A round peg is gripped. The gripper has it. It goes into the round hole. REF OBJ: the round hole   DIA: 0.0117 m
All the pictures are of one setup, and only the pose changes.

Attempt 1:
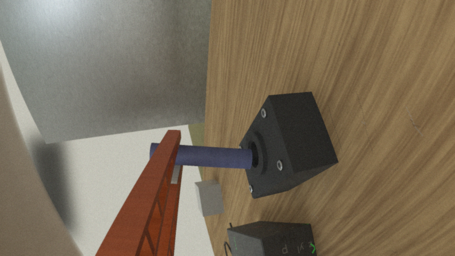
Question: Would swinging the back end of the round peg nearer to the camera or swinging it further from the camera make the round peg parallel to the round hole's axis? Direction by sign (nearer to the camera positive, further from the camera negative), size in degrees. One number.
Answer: 6
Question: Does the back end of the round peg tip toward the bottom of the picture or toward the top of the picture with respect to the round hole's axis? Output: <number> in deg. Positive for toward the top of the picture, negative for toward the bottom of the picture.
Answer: 13
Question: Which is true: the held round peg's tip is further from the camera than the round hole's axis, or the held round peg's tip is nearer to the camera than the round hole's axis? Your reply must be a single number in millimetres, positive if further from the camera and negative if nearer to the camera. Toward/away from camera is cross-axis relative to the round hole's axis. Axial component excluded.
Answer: 2.0
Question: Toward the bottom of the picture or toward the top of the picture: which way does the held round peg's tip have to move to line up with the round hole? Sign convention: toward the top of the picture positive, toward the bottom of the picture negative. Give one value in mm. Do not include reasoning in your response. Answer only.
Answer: 2.3
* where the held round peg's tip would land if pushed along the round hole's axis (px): [252, 158]
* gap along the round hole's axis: 1.3 mm

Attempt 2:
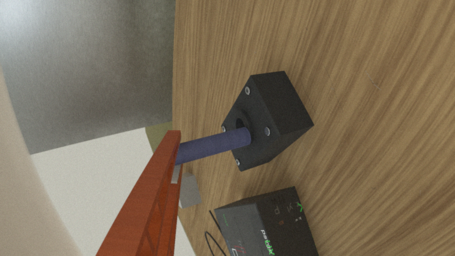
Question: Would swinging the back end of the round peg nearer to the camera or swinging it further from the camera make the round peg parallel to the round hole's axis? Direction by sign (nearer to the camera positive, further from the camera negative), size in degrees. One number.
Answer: 0
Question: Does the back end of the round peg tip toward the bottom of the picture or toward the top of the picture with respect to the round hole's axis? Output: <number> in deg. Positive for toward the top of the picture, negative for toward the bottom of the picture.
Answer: 0
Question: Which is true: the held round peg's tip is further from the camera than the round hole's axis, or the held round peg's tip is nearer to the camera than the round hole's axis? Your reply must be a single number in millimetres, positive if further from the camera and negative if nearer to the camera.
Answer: -7.0
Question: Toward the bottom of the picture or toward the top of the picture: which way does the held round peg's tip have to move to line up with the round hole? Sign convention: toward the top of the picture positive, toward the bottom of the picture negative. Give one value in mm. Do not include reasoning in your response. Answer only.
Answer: 5.0
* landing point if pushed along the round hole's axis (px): [247, 135]
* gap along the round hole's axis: 0.7 mm

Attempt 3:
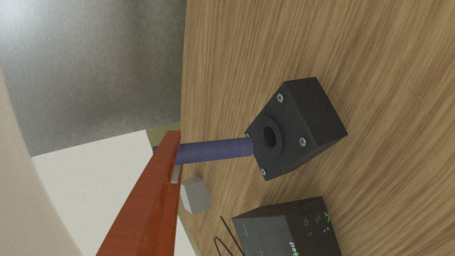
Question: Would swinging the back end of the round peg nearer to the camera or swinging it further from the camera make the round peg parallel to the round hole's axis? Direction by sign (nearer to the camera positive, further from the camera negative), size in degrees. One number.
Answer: 9
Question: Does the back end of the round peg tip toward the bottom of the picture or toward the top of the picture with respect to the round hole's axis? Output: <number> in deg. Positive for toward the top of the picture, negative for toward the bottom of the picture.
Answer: 9
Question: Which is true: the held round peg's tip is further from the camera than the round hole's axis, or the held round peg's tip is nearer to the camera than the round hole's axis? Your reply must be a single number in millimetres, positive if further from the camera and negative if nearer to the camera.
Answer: 0.9
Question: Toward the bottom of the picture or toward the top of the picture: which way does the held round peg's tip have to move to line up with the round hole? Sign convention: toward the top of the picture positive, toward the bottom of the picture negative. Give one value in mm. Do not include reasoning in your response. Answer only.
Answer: 1.9
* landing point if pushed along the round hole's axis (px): [268, 140]
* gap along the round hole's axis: 11.5 mm

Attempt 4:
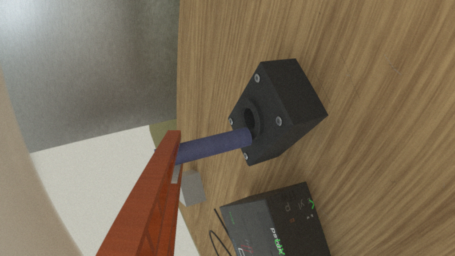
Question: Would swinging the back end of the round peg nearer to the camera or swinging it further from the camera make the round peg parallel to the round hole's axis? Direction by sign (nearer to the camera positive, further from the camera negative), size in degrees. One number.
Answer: 3
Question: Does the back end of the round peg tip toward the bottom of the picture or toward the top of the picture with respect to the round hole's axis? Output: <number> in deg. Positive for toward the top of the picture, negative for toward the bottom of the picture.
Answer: 0
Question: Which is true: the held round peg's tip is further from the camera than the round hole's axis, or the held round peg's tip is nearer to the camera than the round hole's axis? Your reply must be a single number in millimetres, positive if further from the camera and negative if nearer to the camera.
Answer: 1.1
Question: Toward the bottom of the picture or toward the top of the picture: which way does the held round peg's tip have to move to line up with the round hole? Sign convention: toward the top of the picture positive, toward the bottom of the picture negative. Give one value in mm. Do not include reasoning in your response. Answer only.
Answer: 8.7
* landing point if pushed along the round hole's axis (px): [250, 135]
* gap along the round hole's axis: 2.1 mm

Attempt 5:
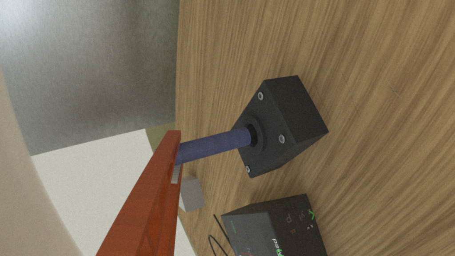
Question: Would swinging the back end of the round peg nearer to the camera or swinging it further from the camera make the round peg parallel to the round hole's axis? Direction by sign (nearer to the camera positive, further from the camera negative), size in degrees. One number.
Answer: 0
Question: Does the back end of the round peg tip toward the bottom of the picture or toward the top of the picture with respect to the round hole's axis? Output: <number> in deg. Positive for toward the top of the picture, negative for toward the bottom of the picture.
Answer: 0
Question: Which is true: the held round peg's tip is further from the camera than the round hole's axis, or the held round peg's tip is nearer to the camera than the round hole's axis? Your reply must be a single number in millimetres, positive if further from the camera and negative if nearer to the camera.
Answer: 0.0
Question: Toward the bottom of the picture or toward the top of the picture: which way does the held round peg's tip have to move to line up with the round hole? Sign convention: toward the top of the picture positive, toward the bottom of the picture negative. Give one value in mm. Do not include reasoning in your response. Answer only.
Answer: 0.0
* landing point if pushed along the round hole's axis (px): [250, 134]
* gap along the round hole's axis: 2.9 mm

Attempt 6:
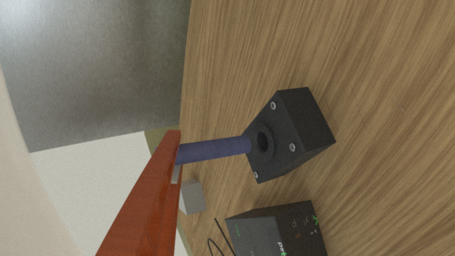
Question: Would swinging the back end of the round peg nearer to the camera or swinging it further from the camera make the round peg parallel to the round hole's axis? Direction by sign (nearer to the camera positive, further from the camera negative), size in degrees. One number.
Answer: -1
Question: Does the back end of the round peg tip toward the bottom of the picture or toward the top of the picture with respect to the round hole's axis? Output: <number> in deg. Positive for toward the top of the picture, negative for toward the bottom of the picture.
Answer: 4
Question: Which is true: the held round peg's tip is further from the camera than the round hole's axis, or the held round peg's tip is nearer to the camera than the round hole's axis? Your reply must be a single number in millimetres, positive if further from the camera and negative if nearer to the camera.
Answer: -1.7
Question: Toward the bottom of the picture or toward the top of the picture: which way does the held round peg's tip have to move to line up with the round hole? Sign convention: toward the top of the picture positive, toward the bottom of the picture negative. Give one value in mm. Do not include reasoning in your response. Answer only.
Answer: -0.9
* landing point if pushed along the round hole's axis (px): [262, 140]
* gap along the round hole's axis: 10.5 mm

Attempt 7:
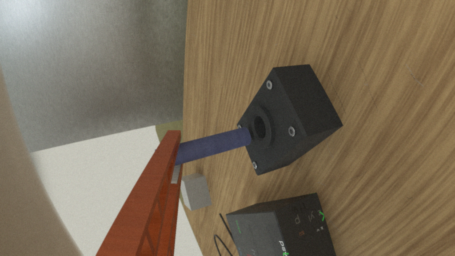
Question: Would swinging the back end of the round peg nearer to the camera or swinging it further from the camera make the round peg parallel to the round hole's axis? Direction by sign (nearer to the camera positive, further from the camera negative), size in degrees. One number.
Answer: -2
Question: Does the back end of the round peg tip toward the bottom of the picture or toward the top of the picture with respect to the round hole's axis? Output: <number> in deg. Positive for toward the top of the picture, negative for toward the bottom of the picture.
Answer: -1
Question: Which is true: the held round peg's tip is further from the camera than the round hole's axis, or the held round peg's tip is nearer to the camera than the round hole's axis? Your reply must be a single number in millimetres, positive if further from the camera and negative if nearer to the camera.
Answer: 11.1
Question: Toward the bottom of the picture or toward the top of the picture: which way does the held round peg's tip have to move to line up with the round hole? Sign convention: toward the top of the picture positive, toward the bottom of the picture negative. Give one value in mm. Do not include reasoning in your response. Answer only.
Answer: 2.8
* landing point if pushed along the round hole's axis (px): [249, 135]
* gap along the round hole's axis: 2.3 mm

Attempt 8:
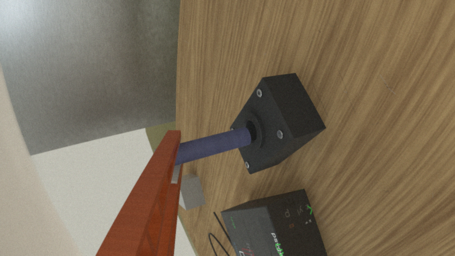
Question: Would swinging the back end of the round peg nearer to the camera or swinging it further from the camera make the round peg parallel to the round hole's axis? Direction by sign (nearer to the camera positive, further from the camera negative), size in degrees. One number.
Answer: 0
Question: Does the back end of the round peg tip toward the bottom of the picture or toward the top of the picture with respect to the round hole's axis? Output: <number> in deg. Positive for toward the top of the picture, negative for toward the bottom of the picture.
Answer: 0
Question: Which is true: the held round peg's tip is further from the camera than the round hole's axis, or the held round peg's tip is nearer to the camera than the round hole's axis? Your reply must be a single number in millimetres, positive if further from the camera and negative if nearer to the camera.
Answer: -3.2
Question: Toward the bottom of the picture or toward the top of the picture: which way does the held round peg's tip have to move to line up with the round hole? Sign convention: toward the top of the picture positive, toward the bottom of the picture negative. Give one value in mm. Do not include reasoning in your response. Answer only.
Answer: 2.1
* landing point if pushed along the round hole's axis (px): [253, 134]
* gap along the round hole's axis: 4.7 mm
